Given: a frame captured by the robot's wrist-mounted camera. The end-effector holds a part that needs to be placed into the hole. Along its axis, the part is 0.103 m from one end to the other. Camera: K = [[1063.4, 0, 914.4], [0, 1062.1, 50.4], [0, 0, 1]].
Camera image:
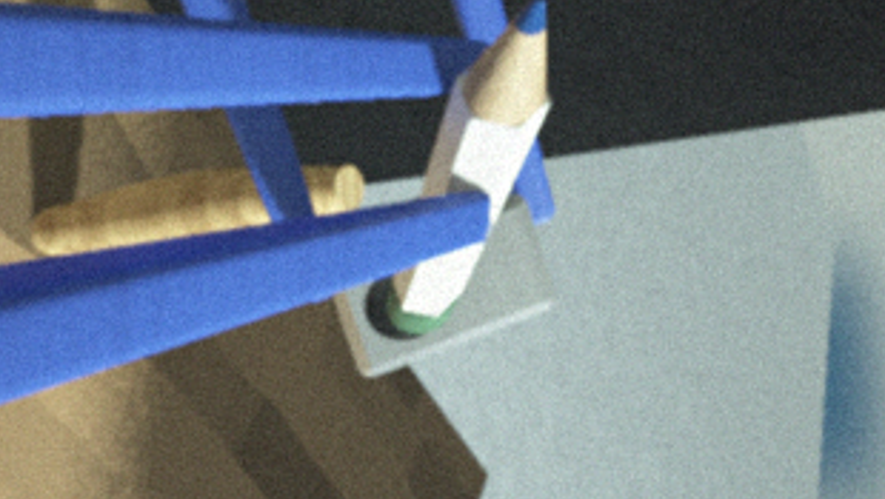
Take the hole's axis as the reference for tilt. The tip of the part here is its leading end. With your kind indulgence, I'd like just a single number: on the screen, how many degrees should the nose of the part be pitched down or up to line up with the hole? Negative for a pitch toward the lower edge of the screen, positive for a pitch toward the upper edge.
+30°
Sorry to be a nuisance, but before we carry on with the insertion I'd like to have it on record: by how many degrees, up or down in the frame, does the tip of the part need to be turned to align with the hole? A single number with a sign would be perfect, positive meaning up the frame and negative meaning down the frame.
+30°
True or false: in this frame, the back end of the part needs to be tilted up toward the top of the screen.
False
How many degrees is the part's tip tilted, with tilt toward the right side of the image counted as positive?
-4°
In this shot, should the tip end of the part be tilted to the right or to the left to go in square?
It should be tilted to the right.
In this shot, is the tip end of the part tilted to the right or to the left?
It's tilted to the left.
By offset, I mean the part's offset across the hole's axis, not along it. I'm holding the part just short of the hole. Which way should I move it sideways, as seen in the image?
Left.
